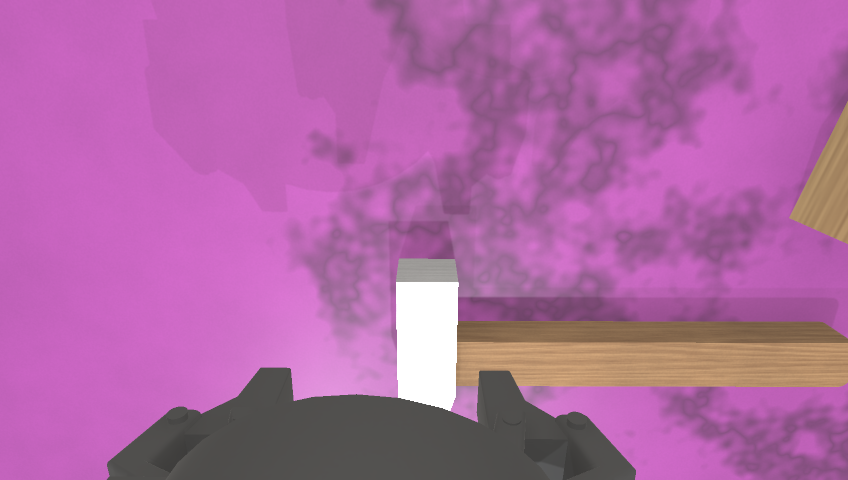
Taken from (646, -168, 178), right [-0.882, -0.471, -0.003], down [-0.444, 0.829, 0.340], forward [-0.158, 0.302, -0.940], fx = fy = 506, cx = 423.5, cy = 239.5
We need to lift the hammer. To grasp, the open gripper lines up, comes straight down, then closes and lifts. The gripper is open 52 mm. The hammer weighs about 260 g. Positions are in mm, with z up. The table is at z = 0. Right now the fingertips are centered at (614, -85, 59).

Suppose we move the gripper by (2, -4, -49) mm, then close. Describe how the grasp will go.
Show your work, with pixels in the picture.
Open fingertips: (326, 297) and (467, 298)
Their height above the table: 9 mm
Way in: clear.
The fingers overlap it by 12 mm from their tips.
Width at the pads: 22 mm
Once gripped, the pads press on it about 5° from head-on.
Weight: about 260 g
Center of mass: (450, 350), 24 mm horizontally from the middle of where it's gripped
The pads can hold that.
Answer: It's held firmly, and lifts cleanly.
